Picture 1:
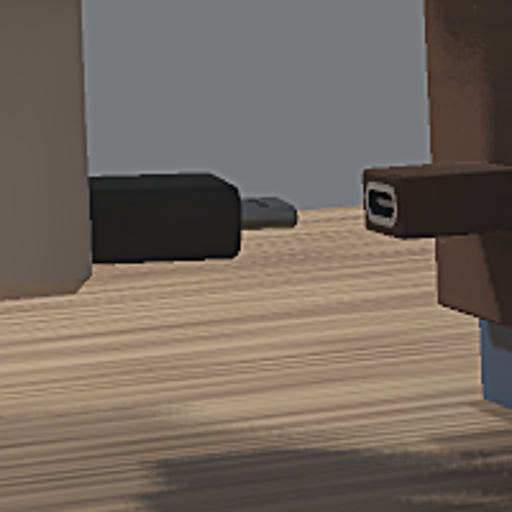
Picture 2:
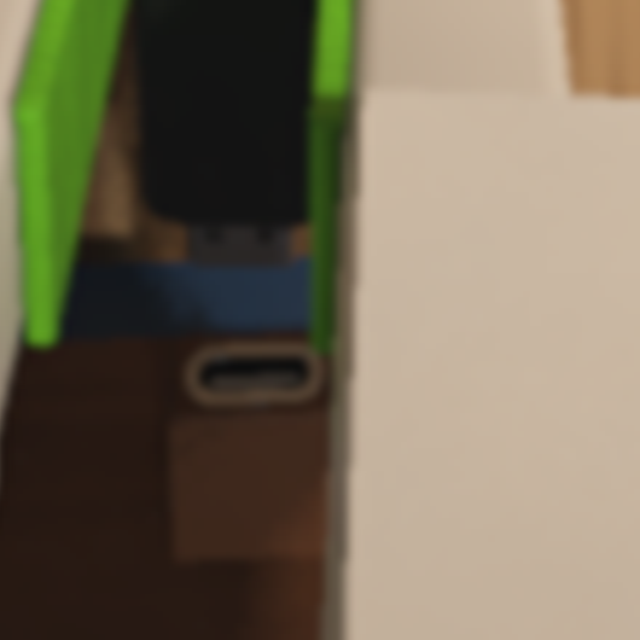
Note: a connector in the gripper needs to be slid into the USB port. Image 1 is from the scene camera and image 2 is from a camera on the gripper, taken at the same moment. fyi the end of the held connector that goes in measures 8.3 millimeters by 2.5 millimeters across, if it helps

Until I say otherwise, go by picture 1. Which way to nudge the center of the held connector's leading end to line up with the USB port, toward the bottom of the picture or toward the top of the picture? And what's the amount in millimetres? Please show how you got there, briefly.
Tip at (286, 212), USB port at (381, 204)
Gap along the axis ≈ 11.1 mm
Pushed straight in, it lands at (383, 204)
Its miss has a component of 1.1 px toward the bottom of the picture
Scale that way ≈ 9.14 px/mm
Offset = 1.1 / 9.14 = 0.1 mm
Answer: 0.1 mm up

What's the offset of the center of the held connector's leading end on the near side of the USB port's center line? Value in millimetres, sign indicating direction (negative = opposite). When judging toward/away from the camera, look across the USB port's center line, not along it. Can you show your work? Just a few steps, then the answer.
Picture 1: tip at (286, 212), USB port at (381, 204)
Picture 2: tip at (241, 254), USB port at (254, 373)
Let g be the gap along the axis, d the offset away from picture 1's camera, and s the offset downward in picture 1
s ≈ 0.1 mm
In picture 1 it looks 10.2 mm out along the axis: 0.95 g + 0.32 d = 10.2
In picture 2 it looks -0.9 mm across the axis (right is positive): 1.0 d - 0.08 s = -0.9
Solving: g = 11.0 mm, d = -0.9 mm
Answer: 0.9

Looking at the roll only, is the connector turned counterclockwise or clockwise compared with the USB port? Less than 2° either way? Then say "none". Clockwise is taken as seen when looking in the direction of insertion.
Clockwise
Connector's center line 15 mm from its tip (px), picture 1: (152, 217)
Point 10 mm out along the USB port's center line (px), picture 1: (293, 210)
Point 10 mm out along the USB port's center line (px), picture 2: (253, 266)
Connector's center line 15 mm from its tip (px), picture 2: (237, 92)
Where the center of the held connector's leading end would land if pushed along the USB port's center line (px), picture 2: (242, 373)
